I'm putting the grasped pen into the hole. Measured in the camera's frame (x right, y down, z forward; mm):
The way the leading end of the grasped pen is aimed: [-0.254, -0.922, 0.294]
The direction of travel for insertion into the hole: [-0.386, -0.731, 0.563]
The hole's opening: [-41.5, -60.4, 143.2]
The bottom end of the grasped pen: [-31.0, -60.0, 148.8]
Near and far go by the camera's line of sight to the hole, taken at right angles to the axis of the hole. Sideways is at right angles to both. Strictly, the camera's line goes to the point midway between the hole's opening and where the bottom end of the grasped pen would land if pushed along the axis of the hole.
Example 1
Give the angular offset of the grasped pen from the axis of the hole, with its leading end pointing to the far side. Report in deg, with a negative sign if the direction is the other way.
-17

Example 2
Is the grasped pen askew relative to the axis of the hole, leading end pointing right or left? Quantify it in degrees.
Right, 11°

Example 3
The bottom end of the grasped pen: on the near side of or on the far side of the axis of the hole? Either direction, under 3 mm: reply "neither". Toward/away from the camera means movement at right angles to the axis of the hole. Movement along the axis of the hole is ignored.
Far side

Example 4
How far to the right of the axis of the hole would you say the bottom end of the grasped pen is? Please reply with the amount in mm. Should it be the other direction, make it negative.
9.5
